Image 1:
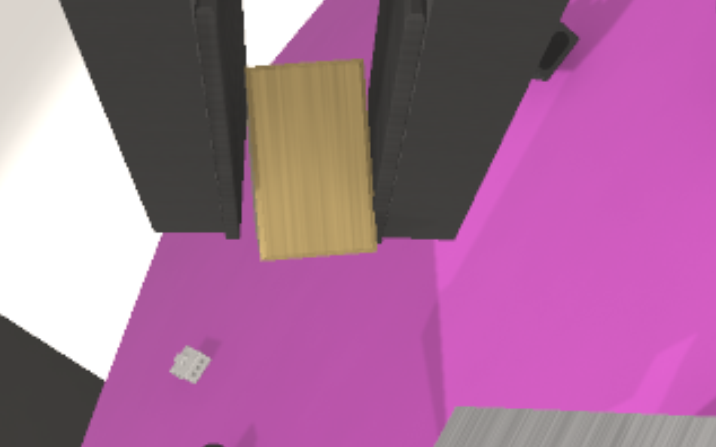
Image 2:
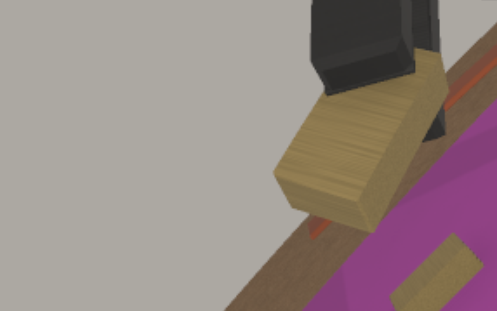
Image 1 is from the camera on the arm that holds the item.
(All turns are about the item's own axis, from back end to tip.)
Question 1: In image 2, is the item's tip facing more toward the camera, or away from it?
toward
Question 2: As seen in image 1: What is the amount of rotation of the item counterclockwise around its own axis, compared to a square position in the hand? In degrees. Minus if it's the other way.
+6.0
